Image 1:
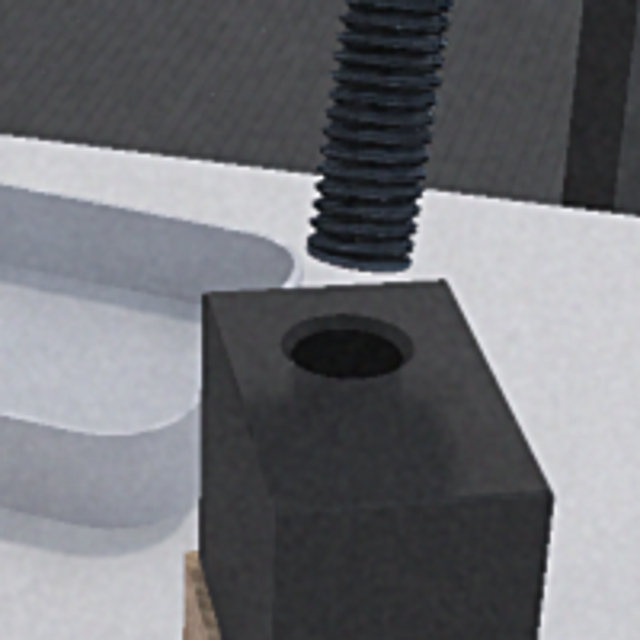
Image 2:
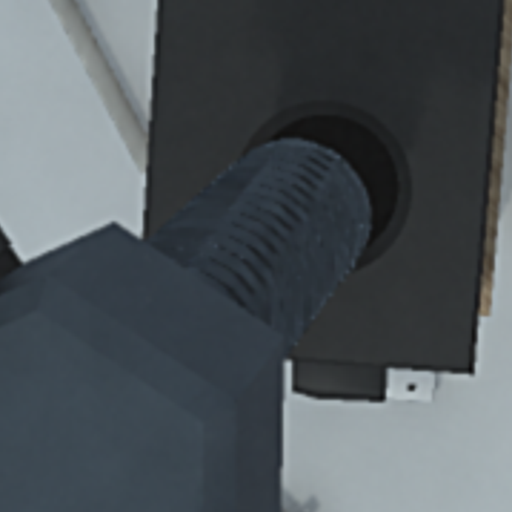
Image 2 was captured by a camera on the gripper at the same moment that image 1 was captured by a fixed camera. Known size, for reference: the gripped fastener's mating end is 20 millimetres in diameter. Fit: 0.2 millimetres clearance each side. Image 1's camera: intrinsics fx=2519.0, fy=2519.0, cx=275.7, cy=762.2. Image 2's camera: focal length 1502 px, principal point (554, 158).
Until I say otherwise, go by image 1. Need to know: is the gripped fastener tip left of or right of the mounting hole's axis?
right

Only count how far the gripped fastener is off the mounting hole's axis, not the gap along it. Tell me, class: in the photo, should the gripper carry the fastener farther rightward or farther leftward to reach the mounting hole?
It should carry it farther leftward.

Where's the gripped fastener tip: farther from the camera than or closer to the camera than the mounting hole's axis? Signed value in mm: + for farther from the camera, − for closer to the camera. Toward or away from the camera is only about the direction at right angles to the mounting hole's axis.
+2

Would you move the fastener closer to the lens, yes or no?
Yes

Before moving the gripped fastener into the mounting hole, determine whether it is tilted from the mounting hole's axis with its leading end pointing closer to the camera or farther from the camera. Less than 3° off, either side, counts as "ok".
closer

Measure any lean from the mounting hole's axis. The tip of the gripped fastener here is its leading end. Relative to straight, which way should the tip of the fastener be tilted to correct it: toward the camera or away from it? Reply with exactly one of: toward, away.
away
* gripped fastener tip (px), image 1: (358, 259)
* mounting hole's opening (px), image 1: (347, 346)
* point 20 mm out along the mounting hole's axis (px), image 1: (353, 245)
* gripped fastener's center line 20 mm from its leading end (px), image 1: (375, 147)
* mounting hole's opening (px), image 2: (323, 188)
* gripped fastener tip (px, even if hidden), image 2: (298, 211)
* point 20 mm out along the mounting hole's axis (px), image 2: (306, 205)
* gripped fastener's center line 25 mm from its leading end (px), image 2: (233, 281)
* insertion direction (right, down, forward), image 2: [-0.04, -0.08, 1.00]
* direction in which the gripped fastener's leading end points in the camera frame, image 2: [0.13, -0.28, 0.95]
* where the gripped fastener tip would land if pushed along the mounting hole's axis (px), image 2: (313, 197)
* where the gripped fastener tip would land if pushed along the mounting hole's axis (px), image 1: (353, 342)

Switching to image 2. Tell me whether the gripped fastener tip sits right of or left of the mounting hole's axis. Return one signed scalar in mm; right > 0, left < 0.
-1

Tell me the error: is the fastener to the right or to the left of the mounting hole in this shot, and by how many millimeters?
To the left, 1 millimeter
